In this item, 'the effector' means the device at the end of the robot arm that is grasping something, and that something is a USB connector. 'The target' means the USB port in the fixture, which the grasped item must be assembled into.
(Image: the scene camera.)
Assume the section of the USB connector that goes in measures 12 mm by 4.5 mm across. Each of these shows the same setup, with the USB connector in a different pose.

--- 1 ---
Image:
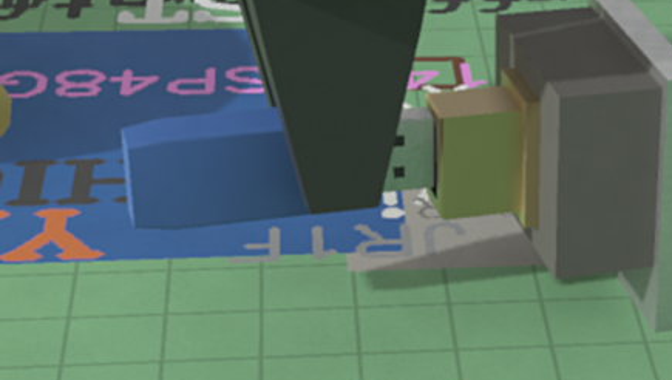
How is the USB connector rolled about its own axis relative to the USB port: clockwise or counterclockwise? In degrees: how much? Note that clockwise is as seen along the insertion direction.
0°

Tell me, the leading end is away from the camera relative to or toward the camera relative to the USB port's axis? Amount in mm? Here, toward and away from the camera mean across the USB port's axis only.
toward, 0.4 mm

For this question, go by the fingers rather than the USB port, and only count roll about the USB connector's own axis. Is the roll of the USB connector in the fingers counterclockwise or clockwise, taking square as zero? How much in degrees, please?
0°

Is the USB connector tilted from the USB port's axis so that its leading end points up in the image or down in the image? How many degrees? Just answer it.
0°

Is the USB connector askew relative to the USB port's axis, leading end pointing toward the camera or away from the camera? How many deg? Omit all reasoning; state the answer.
0°

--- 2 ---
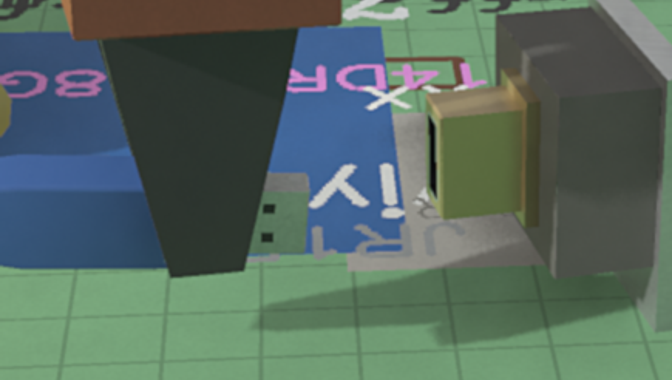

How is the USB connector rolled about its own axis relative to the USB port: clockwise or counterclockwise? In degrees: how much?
clockwise, 13°

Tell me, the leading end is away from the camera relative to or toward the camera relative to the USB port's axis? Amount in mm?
toward, 12.5 mm

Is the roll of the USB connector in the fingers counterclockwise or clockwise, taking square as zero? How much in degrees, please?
clockwise, 13°

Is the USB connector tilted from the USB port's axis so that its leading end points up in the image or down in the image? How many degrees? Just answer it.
down, 7°

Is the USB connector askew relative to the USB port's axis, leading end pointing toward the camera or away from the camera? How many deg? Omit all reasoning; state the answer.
toward, 3°

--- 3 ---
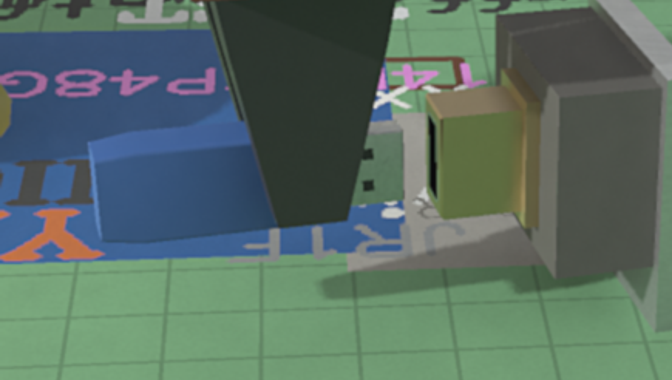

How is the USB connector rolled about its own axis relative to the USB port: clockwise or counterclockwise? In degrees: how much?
0°

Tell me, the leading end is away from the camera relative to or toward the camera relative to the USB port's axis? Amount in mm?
0.0 mm

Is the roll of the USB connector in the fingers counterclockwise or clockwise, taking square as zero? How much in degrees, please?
0°

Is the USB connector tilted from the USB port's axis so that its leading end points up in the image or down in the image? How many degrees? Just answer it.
0°

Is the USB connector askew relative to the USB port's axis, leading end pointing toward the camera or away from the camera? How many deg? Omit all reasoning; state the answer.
0°
